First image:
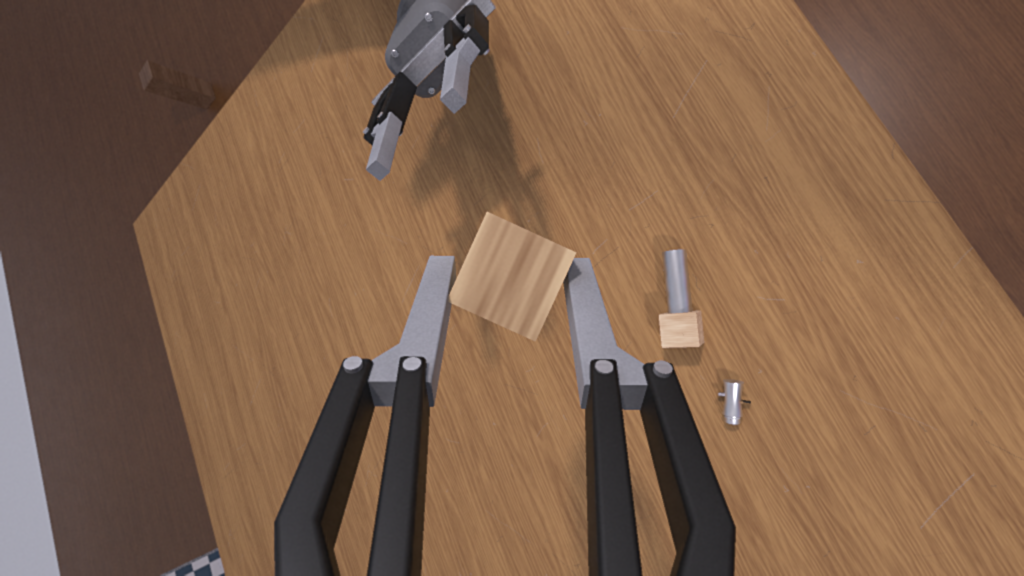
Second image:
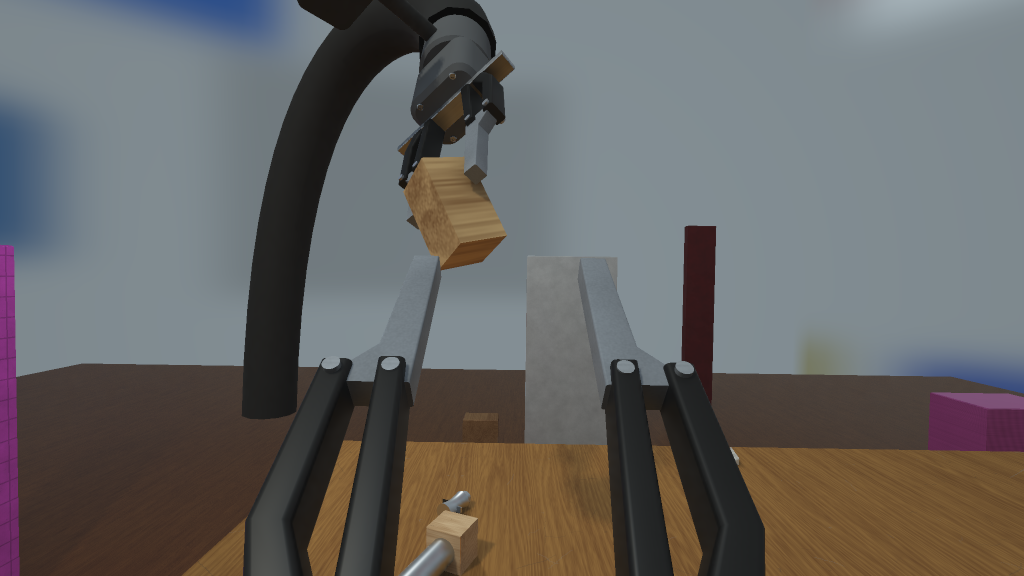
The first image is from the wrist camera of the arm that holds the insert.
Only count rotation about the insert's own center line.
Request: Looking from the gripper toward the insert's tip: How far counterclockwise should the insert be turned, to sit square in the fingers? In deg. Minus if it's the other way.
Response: 24
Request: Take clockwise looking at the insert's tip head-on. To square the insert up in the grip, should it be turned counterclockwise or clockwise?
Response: clockwise
